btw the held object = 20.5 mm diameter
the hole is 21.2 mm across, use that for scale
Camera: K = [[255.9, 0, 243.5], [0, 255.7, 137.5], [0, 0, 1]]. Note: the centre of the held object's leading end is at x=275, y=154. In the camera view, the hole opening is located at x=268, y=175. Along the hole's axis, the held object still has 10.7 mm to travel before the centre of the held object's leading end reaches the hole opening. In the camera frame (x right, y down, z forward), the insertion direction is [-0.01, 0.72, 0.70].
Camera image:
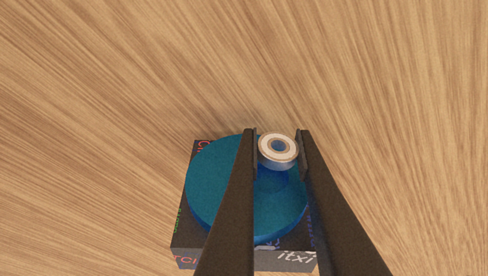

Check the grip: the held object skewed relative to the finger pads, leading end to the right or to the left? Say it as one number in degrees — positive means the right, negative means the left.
-6
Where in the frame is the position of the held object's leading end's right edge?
x=296, y=158
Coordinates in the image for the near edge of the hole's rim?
x=265, y=193
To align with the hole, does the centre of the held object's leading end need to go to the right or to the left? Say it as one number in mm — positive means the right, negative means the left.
-2.3
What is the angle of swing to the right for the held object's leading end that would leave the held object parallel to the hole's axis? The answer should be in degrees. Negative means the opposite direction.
6
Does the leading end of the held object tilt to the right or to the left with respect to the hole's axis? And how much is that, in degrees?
6° left
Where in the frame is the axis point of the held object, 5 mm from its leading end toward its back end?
x=277, y=147
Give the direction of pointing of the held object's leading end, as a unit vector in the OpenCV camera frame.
[-0.12, 0.71, 0.69]
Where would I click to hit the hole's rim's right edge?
x=288, y=179
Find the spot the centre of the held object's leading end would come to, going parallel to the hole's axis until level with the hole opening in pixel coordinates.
x=273, y=168
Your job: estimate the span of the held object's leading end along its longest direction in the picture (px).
41
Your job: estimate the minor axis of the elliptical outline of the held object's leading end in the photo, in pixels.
29
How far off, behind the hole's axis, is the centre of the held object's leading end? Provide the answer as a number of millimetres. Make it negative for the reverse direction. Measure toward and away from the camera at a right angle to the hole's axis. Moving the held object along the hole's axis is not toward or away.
5.7
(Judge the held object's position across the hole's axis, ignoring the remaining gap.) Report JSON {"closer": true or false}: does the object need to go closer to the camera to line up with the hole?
{"closer": true}
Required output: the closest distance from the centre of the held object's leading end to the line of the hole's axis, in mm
6.1
